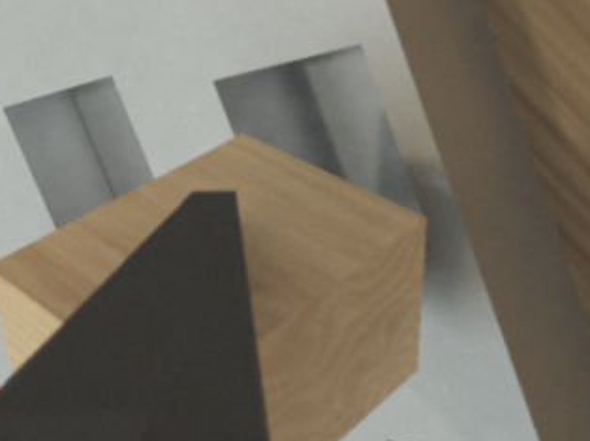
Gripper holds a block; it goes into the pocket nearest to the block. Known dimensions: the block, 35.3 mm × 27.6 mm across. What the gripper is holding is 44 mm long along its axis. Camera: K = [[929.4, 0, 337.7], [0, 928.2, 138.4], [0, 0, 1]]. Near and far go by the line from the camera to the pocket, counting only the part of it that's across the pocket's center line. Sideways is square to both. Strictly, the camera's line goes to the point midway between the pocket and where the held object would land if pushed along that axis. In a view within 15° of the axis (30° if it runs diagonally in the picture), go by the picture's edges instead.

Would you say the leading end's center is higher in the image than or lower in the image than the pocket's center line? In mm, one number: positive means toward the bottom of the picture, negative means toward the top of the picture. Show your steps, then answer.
Leading end at (328, 249), pocket at (311, 148)
Gap along the axis ≈ 6.7 mm
Pushed straight in, it lands at (356, 229)
Its miss has a component of 92.9 px toward the bottom of the picture
Scale that way ≈ 6.37 px/mm
Offset = 92.9 / 6.37 = 14.6 mm
Answer: 14.6
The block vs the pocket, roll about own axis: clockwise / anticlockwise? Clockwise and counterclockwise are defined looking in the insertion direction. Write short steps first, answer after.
Across its leading end, its midline runs from (247, 206) to (422, 298)
Matched to the pocket, that would run from (257, 250) to (413, 247)
So it's rolled about 27° clockwise
Answer: clockwise
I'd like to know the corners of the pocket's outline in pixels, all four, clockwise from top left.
(212, 80), (361, 43), (426, 226), (271, 232)
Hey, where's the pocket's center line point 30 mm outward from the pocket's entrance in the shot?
(163, 233)
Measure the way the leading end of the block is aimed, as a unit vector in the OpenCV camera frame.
[0.65, -0.38, 0.66]
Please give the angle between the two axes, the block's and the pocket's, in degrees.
0 degrees
